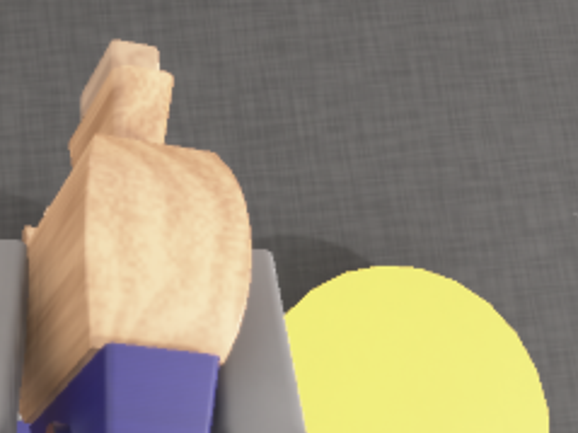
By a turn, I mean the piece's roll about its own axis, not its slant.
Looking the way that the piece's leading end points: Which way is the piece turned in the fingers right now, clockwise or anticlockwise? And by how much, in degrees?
clockwise, 17 deg
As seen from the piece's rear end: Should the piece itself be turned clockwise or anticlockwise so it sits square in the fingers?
anticlockwise
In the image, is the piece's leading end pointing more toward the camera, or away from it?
away
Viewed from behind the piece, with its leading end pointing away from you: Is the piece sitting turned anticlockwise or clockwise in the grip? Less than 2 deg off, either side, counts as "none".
clockwise
